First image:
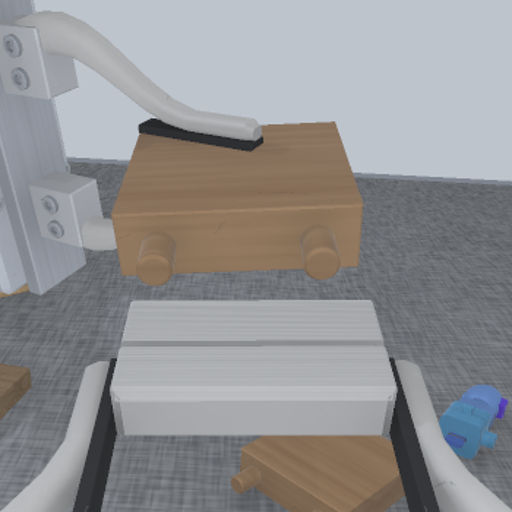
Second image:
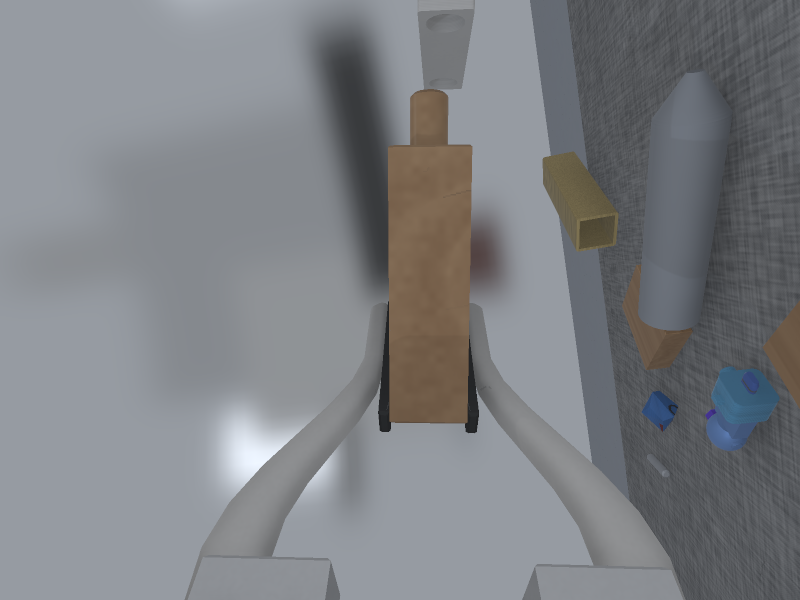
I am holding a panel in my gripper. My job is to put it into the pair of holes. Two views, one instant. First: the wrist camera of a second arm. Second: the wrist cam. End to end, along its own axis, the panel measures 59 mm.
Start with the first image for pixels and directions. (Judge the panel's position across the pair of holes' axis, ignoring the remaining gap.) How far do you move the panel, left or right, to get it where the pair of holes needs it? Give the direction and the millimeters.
2.4 mm right
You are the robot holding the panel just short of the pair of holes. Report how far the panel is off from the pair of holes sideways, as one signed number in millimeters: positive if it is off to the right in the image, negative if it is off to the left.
-2.4 mm
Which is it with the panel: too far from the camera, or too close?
Too close to the camera, 3.5 mm.
